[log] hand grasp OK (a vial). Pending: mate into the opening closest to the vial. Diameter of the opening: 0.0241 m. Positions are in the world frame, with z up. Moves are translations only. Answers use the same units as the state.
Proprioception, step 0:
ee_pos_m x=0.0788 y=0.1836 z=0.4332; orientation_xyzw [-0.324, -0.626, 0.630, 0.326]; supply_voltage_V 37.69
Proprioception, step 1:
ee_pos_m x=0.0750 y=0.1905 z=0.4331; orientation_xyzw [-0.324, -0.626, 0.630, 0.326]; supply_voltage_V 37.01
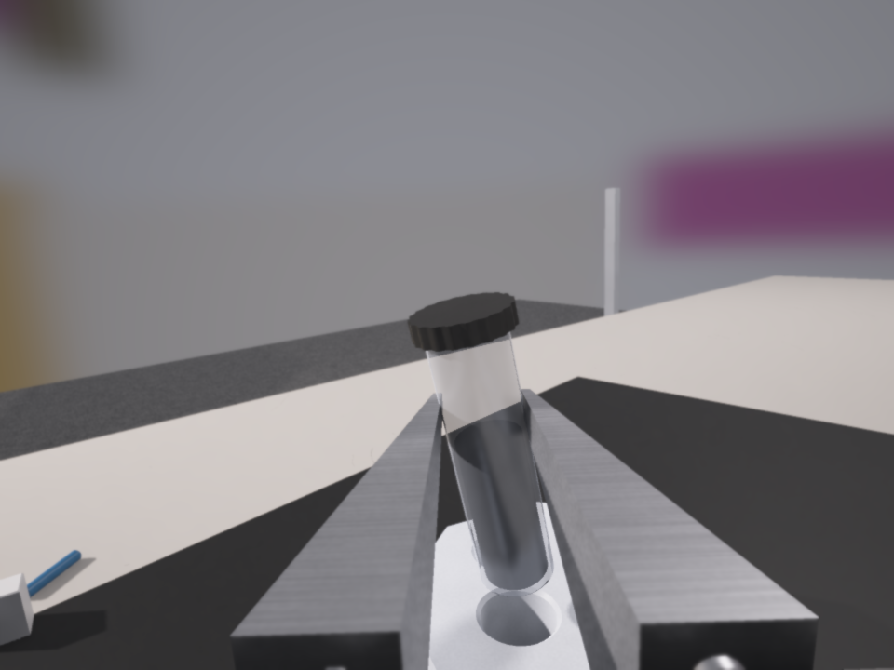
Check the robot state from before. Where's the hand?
x=0.0750 y=0.1905 z=0.4331
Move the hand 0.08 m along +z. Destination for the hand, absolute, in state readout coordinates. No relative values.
x=0.0750 y=0.1905 z=0.5131
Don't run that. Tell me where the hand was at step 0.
x=0.0788 y=0.1836 z=0.4332
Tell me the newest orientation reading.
[-0.324, -0.626, 0.630, 0.326]
